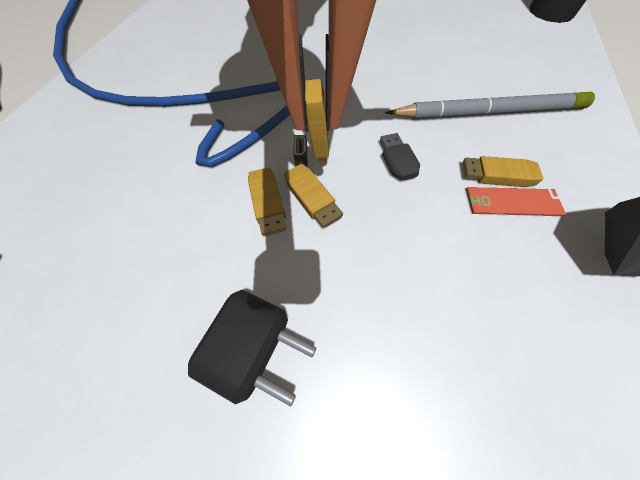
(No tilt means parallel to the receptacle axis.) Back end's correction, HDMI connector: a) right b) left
a

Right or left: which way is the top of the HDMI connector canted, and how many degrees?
Left, 5 degrees

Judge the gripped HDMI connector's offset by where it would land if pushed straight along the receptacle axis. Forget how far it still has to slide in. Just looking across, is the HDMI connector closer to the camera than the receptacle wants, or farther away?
closer

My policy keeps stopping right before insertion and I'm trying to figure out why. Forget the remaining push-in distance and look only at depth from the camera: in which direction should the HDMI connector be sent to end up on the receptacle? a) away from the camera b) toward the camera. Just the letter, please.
a

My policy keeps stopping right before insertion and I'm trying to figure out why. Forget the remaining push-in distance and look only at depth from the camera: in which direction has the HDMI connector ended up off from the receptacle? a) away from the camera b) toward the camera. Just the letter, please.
b

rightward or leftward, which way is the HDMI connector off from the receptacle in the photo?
rightward

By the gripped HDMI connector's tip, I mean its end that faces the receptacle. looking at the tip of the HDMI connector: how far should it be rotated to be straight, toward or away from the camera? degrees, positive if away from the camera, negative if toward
-6°

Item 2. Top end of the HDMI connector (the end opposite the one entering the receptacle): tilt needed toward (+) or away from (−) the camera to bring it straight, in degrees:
-6°

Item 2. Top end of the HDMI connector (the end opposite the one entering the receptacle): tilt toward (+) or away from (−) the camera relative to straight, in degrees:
6°
